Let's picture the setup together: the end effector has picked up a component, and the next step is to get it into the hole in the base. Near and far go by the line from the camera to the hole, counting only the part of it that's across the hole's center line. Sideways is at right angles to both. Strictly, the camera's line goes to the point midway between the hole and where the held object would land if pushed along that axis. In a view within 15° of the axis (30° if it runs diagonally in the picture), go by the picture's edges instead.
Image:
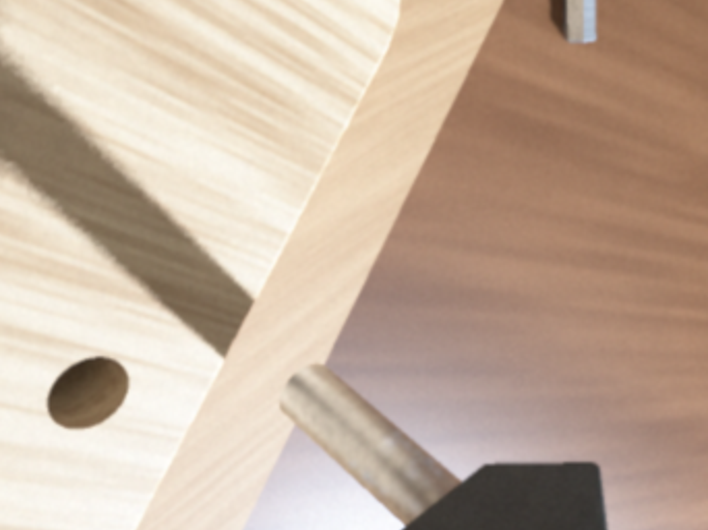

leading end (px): (305, 389)
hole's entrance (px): (89, 392)
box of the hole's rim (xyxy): [46, 356, 129, 429]
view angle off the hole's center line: 29°
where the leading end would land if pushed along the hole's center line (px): (287, 378)
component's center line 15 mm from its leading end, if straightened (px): (397, 445)

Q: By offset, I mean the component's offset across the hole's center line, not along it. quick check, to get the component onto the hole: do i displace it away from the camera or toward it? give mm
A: toward the camera, 15.0 mm

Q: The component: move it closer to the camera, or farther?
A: Closer

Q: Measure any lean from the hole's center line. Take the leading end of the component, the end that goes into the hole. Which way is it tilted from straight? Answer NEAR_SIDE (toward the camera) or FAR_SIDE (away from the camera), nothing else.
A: NEAR_SIDE

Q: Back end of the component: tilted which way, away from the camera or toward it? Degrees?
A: Away from the camera, 11°

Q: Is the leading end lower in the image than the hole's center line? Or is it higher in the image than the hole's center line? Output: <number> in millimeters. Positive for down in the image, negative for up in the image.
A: -10.0

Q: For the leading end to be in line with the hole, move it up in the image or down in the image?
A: down

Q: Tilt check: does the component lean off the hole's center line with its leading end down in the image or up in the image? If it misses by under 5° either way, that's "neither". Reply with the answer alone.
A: up

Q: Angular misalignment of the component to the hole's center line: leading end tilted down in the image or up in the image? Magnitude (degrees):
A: up, 6°
